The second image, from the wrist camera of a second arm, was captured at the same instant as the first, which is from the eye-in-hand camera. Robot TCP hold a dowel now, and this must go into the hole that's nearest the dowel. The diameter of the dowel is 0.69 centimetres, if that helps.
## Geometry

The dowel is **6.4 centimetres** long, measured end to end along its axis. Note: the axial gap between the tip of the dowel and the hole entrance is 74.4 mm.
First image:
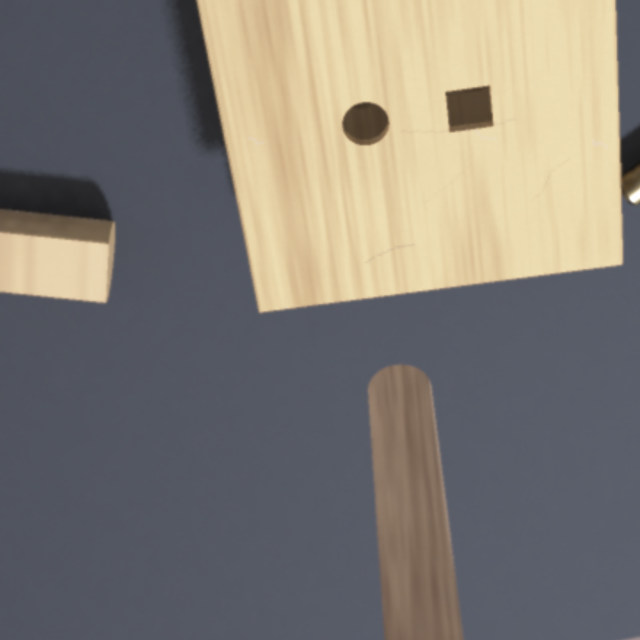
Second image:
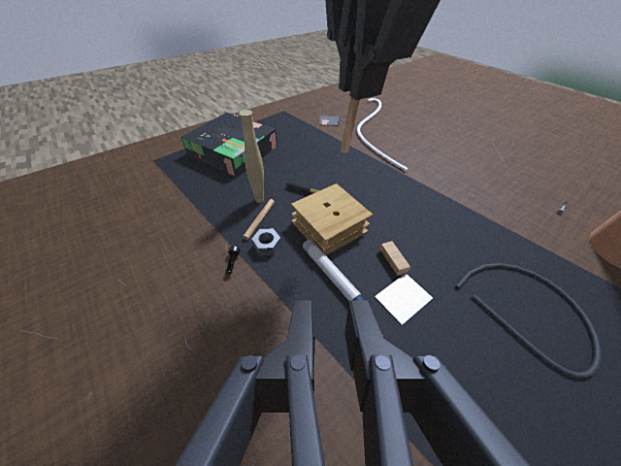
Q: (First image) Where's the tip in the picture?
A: (399, 389)

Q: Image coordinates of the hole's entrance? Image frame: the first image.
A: (365, 123)

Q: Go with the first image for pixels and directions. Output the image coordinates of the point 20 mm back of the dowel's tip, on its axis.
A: (412, 518)

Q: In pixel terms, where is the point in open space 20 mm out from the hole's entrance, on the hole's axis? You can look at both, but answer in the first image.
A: (371, 180)

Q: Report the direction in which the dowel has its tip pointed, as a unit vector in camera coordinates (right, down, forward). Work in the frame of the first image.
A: [0.00, -0.58, 0.82]

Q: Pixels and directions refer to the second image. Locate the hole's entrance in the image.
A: (336, 213)

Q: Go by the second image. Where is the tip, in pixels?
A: (344, 150)

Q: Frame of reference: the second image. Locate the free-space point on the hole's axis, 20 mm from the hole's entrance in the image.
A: (338, 199)

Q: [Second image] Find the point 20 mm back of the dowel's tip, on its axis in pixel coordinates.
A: (349, 127)

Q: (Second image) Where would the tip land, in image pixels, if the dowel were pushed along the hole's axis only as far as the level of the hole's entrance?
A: (335, 213)

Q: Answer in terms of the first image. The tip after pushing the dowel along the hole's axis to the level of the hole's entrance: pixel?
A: (368, 115)

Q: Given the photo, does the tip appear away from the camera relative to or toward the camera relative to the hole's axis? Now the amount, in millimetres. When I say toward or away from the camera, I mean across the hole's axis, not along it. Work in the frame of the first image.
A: 1.3 mm toward

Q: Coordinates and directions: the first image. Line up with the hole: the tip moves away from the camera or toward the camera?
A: Away

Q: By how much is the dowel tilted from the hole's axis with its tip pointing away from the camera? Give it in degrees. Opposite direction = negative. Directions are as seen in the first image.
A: -3

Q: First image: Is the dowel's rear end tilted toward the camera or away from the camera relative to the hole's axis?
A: Away

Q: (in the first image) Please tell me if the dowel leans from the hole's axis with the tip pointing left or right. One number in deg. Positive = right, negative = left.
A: 1
